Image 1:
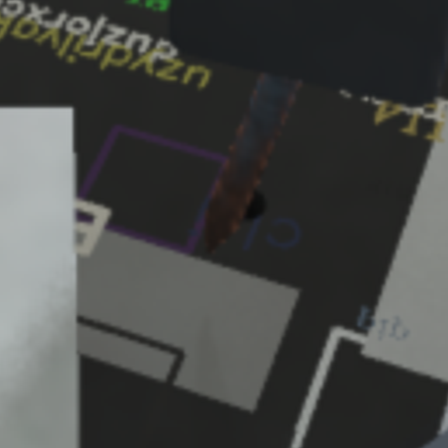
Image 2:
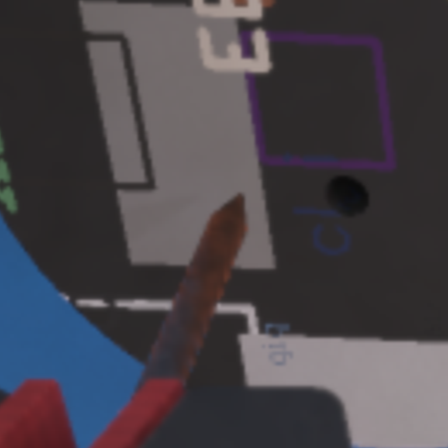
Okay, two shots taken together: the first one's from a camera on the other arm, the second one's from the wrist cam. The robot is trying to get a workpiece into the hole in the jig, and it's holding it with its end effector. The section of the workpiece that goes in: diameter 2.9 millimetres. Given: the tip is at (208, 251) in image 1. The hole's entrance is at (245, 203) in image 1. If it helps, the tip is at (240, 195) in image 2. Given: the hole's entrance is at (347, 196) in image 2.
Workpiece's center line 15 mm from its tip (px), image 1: (259, 130)
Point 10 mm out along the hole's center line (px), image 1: (250, 124)
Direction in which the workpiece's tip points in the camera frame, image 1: [-0.19, 0.71, 0.68]
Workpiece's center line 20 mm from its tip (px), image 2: (177, 346)
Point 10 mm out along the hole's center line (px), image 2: (308, 242)
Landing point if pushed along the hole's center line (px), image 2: (251, 184)
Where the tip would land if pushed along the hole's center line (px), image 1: (207, 270)
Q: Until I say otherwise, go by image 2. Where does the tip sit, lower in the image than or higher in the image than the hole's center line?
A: Higher
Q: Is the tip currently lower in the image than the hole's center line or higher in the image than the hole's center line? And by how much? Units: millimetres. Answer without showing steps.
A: Higher, 1.0 mm
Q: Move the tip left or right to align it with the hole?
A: Right
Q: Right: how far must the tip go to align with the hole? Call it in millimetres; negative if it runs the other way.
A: 7.6
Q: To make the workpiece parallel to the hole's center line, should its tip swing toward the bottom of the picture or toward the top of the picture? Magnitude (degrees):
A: Down, 12°
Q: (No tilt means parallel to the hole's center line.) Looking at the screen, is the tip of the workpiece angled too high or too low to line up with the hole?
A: Too high
